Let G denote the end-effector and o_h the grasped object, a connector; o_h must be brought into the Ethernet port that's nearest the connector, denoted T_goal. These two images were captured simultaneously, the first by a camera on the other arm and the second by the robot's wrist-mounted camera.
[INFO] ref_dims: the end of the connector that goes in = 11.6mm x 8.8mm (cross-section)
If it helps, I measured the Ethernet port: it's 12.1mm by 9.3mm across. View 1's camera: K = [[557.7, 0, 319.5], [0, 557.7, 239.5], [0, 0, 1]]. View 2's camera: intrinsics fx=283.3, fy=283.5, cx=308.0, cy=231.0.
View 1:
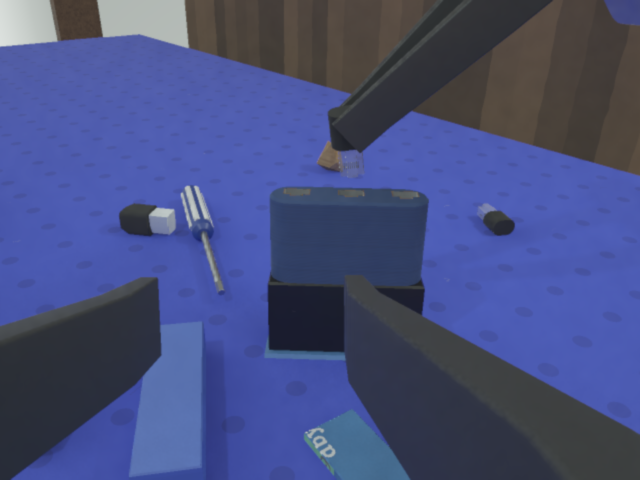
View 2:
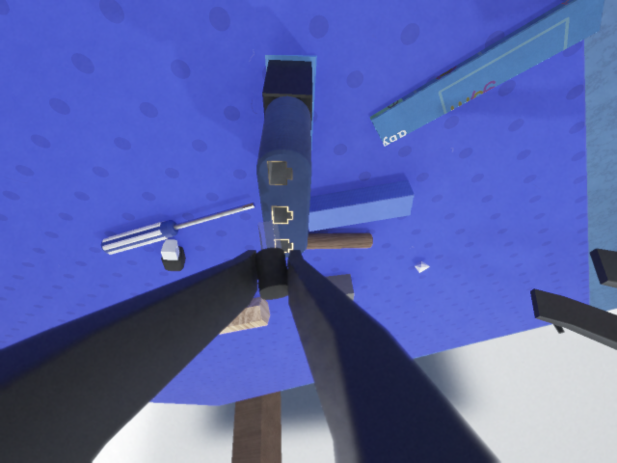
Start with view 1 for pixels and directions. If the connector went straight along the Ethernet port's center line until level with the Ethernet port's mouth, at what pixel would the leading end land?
(351,188)
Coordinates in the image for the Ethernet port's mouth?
(351,192)
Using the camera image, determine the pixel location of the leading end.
(352,172)
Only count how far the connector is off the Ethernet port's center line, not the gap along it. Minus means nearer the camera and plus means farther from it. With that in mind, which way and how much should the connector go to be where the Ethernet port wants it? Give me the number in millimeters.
-6.0 mm
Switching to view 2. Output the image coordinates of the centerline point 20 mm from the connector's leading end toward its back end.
(271,266)
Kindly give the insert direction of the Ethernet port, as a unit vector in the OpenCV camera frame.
[-0.01, -0.79, 0.61]
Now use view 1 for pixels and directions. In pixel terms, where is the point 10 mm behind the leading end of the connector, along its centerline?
(350,154)
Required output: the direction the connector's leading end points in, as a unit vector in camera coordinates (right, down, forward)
[0.12, 0.81, 0.57]
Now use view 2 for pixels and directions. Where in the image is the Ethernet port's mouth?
(280,215)
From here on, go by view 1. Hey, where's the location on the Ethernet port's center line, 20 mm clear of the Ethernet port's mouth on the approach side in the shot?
(352,153)
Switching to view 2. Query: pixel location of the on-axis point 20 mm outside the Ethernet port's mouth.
(277,248)
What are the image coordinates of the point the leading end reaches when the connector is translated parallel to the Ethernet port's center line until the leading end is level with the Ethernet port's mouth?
(267,214)
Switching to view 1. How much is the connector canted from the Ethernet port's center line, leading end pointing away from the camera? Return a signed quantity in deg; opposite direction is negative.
12
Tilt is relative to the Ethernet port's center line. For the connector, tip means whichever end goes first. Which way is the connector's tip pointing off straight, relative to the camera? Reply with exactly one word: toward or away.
away
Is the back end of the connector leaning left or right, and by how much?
Left, 7°
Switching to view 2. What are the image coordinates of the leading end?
(266,227)
